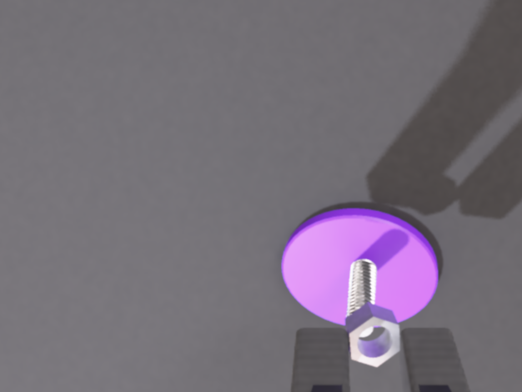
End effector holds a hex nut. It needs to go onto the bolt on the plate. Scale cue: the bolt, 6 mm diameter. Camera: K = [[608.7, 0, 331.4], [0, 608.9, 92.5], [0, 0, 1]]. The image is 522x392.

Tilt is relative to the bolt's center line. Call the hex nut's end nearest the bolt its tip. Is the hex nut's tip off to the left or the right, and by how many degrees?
The left, 15°
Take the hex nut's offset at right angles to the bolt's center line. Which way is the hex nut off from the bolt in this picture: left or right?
right
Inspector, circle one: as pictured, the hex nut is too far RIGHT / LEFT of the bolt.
Right
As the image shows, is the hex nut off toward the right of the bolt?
Yes
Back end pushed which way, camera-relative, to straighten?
Away from the camera.
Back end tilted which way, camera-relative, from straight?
Toward the camera.
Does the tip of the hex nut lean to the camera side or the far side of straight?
It leans to the far side, by 17°.
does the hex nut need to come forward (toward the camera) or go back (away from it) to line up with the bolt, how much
back, 4.8 mm
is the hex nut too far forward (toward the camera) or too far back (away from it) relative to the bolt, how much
too far forward, 4.8 mm
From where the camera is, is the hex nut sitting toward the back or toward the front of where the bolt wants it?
front
